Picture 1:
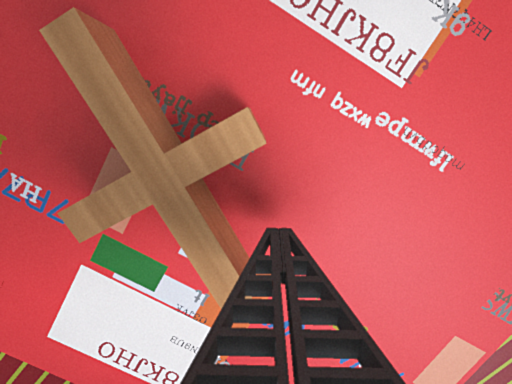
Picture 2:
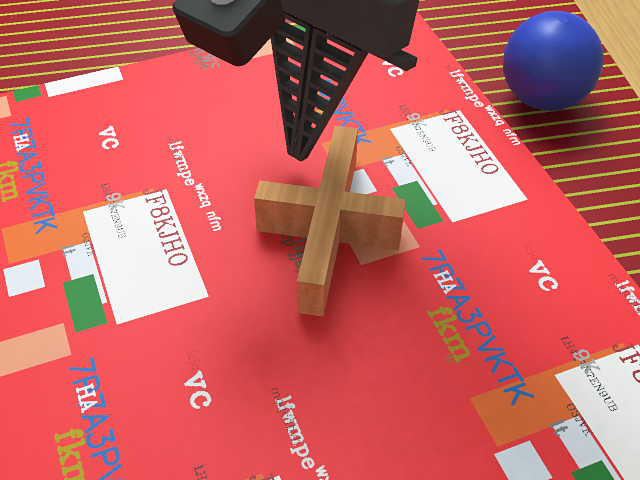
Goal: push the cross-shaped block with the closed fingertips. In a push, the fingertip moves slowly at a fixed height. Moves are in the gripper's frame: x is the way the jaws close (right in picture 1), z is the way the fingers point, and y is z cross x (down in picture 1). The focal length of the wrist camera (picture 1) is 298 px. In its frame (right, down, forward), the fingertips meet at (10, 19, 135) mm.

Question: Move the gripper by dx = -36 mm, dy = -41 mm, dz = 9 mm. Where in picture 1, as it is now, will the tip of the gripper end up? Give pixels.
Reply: (195, 137)

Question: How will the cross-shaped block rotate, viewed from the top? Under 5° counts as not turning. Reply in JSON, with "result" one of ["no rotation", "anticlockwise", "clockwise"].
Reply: {"result": "anticlockwise"}

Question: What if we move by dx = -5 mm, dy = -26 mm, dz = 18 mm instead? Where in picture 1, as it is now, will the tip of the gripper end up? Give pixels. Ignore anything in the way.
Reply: (269, 164)
